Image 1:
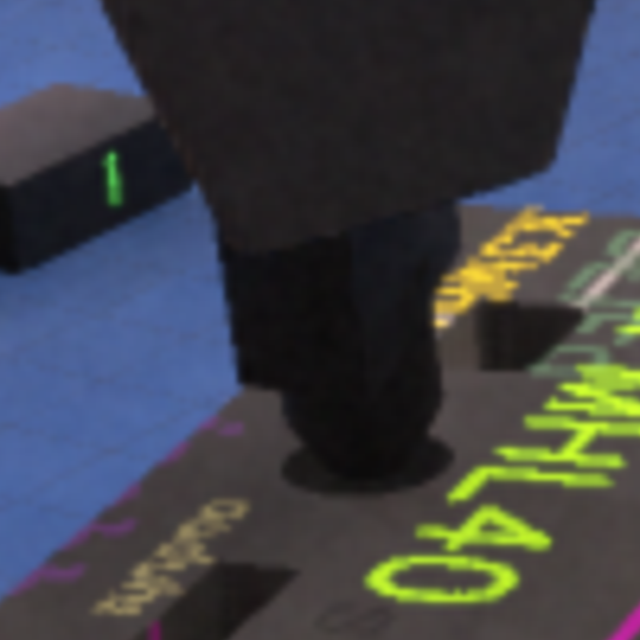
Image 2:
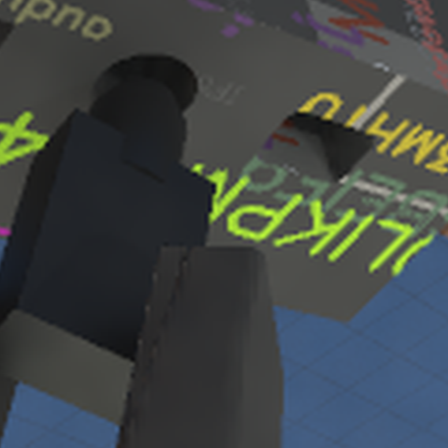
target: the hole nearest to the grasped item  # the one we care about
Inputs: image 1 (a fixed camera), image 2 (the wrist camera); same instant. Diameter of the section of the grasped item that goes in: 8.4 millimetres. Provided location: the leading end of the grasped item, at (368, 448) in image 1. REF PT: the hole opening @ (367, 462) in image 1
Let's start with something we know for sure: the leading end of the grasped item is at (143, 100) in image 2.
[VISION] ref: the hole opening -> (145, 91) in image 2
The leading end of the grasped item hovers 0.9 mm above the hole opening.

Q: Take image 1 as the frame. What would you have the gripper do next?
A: Tilt the grasped item's rear end 18 deg farther from the camera, pivoting on its tip. Then slide it straight in.
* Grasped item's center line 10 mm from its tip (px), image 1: (349, 296)
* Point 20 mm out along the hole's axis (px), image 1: (334, 92)
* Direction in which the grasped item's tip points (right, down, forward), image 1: [0.10, 0.68, 0.73]
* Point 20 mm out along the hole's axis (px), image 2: (182, 271)
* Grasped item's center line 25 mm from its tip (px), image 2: (87, 322)
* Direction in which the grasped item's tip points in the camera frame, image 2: [0.00, -0.69, 0.72]
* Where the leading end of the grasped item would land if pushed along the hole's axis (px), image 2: (142, 92)
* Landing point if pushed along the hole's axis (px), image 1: (370, 464)
